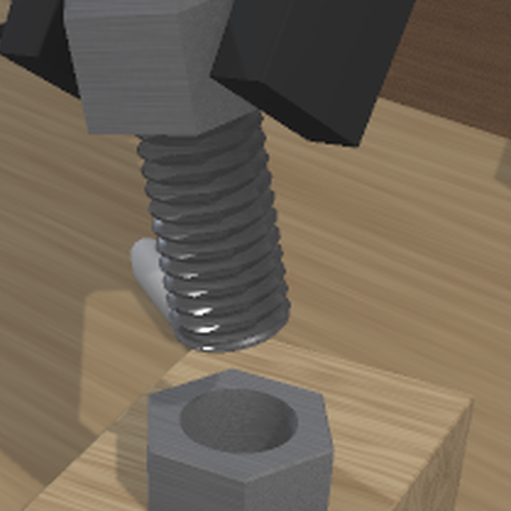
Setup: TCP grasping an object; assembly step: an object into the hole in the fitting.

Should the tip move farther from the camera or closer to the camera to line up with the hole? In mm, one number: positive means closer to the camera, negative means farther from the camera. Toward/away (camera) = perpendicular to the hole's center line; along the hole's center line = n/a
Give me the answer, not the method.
-2

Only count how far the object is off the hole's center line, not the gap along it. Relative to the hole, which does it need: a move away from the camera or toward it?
away
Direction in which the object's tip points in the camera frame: [0.21, 0.77, 0.60]
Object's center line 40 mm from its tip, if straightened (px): (249, 14)
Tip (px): (232, 324)

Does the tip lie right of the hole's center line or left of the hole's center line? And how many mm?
Left, 2 mm

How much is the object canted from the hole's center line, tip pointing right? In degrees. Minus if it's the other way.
11
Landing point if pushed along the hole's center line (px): (226, 428)
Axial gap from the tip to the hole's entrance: 16 mm
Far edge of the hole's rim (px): (240, 388)
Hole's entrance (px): (238, 420)
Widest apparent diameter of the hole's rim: 119 px
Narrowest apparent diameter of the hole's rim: 65 px
